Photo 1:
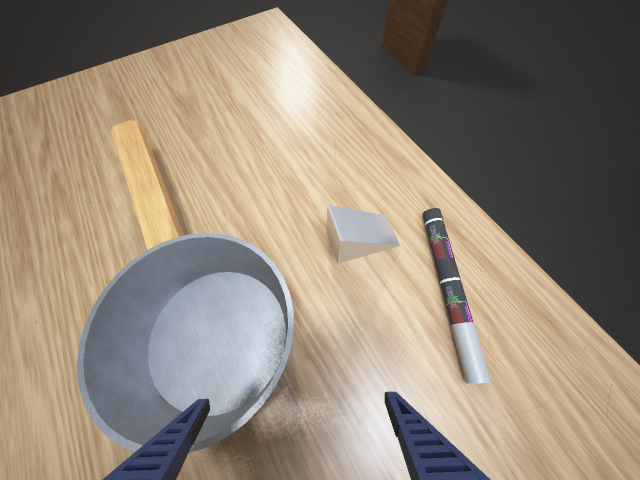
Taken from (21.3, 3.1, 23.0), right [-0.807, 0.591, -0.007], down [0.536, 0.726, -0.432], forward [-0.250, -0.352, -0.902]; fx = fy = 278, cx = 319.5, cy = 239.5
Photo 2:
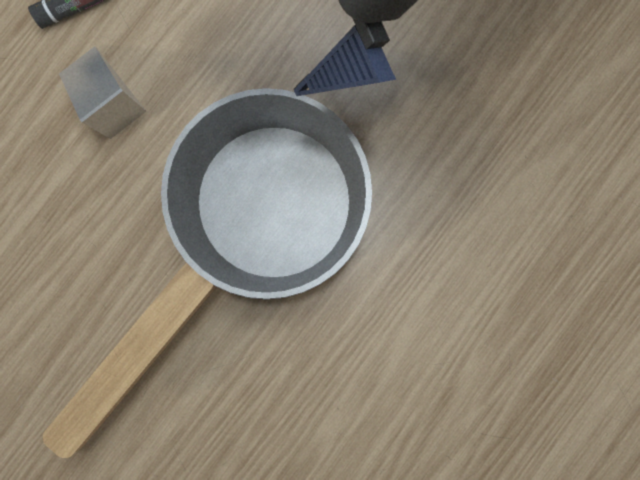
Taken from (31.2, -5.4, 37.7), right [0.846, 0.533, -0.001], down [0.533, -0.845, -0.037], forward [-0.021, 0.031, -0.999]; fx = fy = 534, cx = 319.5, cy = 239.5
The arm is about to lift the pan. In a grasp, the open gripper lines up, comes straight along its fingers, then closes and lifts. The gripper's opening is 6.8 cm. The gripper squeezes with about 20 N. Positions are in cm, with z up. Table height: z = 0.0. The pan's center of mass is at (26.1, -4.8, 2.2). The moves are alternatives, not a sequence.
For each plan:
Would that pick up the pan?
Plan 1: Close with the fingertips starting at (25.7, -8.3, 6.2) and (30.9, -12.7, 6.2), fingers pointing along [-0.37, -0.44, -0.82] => No
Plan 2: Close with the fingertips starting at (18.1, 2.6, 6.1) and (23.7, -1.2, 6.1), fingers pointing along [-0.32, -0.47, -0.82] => No
